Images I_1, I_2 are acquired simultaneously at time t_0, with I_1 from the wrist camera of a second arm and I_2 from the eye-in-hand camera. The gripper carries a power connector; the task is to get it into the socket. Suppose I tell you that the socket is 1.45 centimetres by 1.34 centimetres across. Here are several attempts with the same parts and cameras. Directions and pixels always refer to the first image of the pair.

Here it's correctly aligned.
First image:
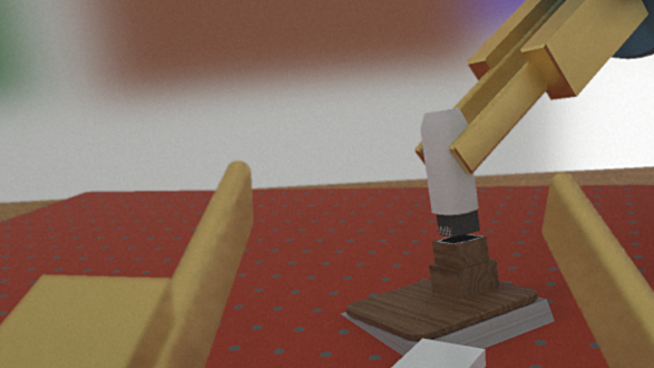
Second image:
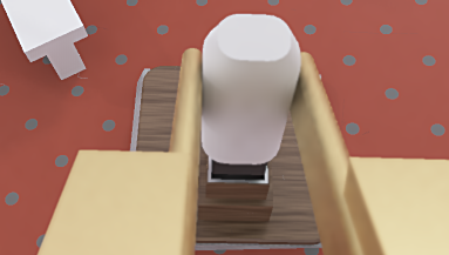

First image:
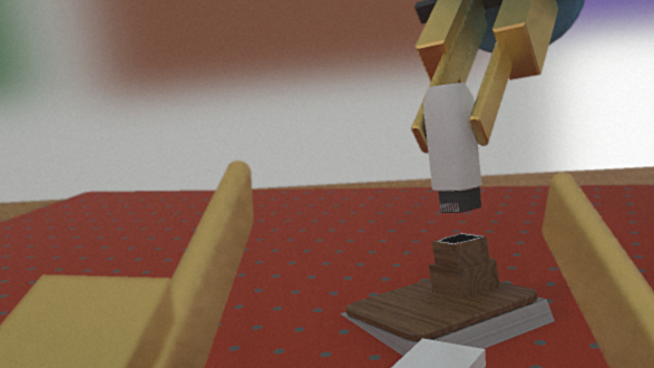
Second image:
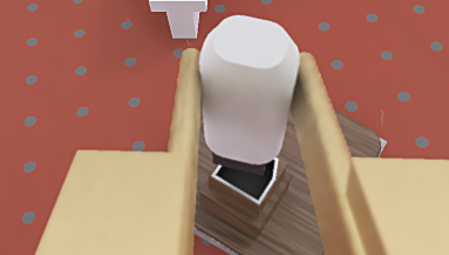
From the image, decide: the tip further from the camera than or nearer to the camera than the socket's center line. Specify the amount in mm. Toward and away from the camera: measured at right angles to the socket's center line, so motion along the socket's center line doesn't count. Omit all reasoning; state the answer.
Nearer, 1 mm

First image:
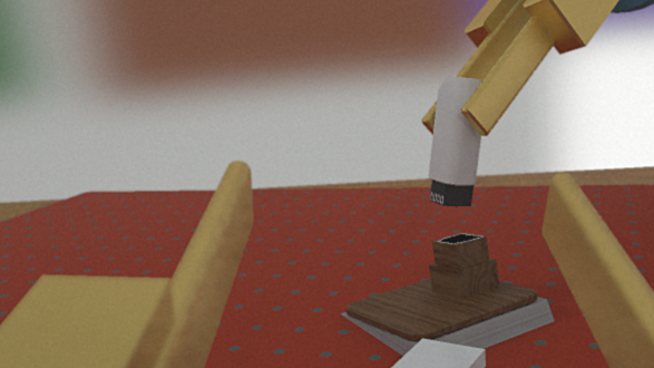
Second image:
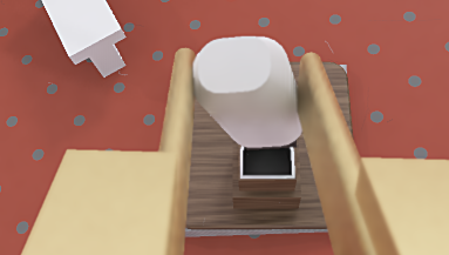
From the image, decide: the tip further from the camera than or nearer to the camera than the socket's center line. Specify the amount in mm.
Nearer, 1 mm

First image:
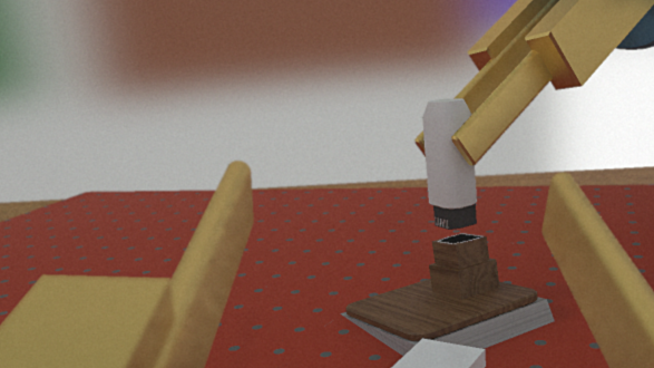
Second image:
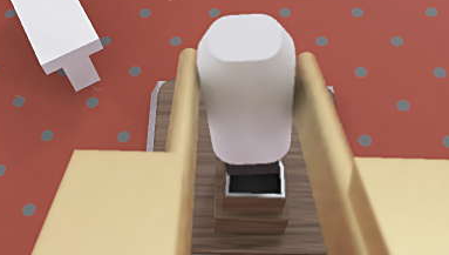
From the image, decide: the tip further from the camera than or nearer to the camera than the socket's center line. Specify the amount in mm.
Nearer, 2 mm
